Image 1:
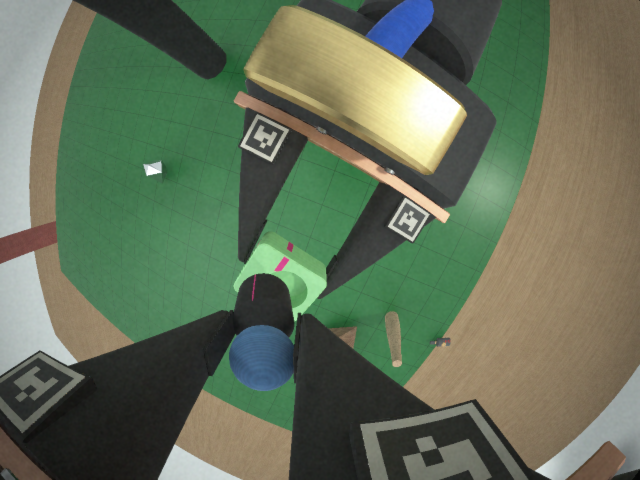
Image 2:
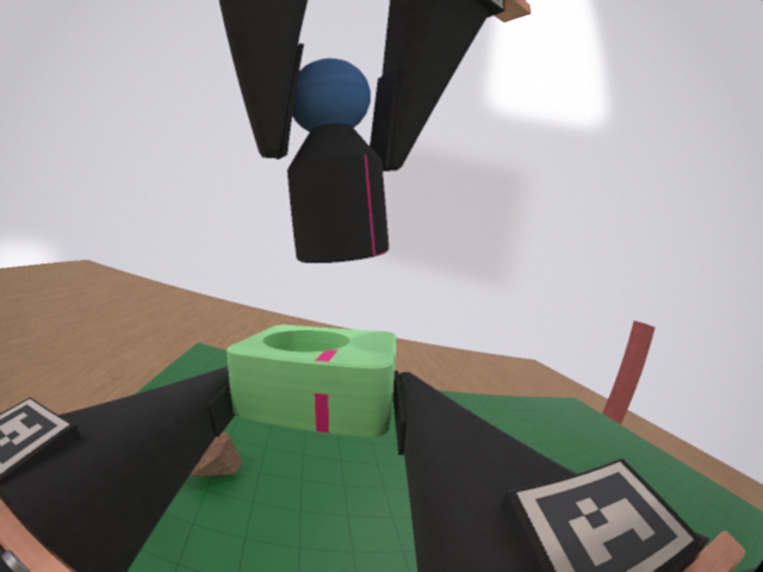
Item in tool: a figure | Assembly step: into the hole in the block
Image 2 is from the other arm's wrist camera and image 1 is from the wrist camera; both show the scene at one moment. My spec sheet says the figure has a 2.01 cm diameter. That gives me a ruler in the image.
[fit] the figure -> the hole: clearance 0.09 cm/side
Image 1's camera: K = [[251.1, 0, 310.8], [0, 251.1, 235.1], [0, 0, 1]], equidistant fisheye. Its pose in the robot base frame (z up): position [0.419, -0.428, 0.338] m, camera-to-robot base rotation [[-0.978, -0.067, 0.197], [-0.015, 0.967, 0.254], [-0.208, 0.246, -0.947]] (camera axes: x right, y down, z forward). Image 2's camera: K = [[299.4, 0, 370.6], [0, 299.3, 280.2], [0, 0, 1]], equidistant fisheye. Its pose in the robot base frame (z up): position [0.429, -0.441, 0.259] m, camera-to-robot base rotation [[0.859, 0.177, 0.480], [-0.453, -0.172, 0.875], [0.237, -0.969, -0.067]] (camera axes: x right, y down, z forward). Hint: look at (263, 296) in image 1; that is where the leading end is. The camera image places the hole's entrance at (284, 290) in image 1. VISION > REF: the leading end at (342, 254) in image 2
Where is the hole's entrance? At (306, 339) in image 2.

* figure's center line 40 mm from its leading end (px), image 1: (262, 370)
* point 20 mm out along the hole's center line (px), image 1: (278, 317)
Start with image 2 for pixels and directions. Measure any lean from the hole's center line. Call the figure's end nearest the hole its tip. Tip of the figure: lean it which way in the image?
Left
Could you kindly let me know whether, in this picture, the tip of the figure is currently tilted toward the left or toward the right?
The tip is tilted toward the right.
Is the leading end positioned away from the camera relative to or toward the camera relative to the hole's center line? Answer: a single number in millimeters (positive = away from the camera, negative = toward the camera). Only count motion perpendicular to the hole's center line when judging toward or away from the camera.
-9.1
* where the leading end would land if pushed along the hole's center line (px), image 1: (272, 270)
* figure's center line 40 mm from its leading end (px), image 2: (327, 78)
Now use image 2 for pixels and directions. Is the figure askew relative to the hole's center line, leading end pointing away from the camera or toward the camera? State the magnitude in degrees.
away, 10°
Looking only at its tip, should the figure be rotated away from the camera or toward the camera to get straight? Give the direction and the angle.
Toward the camera, 10°
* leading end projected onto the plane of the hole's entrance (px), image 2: (341, 349)
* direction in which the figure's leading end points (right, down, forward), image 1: [-0.16, -0.25, 0.95]
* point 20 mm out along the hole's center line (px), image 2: (306, 259)
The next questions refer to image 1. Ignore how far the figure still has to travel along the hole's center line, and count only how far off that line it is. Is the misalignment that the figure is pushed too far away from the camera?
No
